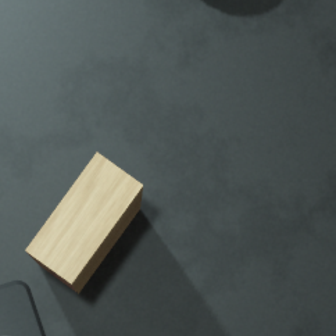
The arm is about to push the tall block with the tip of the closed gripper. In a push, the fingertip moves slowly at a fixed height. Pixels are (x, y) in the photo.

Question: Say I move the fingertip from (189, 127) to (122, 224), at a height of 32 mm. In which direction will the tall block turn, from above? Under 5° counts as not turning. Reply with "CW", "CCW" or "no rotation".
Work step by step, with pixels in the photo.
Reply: In the photo, it goes mostly down.
The center of mass is at (87, 228).
The push's line passes right of the center of mass.
Pushing down, right of the center of mass, turns it clockwise.
Answer: CW
